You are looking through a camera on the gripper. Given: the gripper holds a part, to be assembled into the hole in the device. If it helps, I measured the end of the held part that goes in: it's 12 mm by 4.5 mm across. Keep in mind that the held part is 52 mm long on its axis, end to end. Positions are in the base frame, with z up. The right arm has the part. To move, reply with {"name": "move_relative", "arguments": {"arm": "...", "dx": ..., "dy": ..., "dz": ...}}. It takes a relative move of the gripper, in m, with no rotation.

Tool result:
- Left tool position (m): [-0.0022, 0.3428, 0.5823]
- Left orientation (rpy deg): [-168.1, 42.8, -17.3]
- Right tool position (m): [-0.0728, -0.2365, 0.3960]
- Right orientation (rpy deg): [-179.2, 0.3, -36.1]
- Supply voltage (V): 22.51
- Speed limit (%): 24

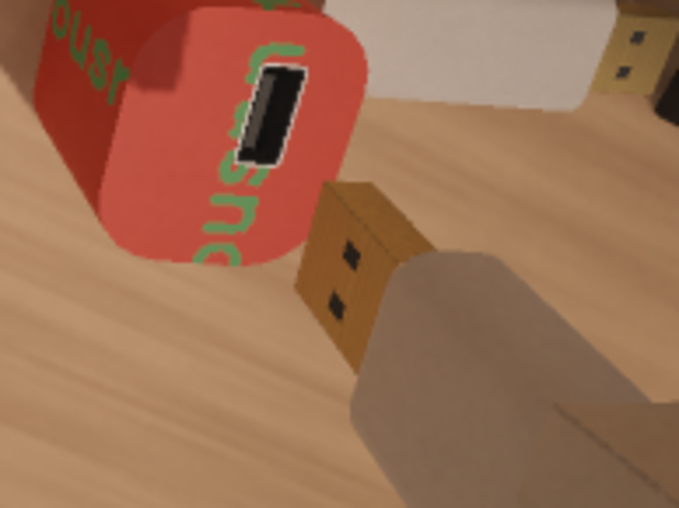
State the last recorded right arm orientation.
[-179.2, 0.3, -36.1]

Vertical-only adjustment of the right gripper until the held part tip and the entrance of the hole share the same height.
{"name": "move_relative", "arguments": {"arm": "right", "dx": 0.0000, "dy": 0.0000, "dz": -0.0209}}
